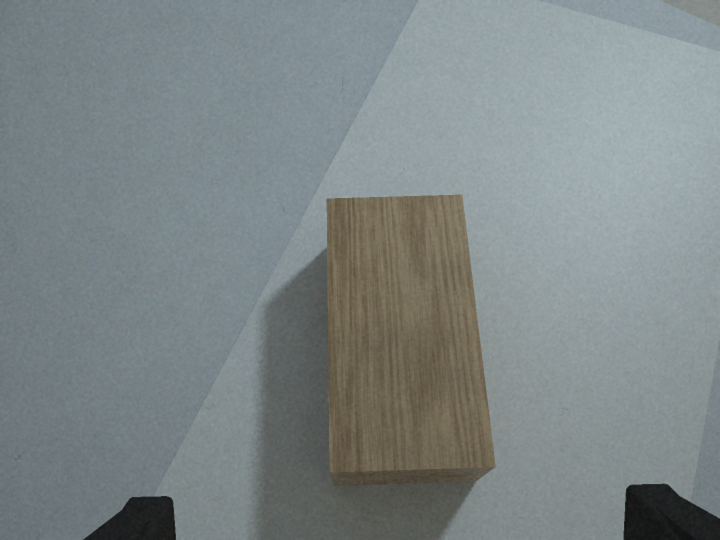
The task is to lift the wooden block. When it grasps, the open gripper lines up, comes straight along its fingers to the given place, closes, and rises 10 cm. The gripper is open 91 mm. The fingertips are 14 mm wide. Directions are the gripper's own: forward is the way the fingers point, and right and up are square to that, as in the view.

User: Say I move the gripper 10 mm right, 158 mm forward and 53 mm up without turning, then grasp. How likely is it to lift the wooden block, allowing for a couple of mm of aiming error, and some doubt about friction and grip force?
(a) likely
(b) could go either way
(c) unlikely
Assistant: b
